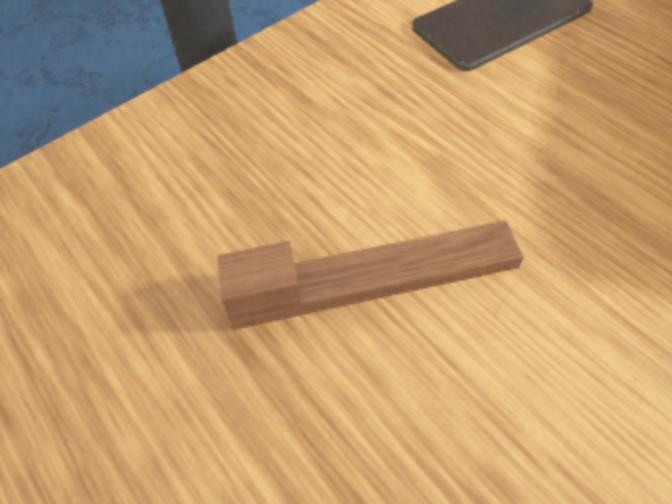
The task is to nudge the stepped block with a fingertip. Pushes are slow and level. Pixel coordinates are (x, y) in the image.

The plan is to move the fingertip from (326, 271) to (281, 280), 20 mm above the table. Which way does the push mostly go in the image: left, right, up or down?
left

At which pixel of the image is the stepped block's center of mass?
(341, 274)

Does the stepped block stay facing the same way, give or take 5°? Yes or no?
Yes
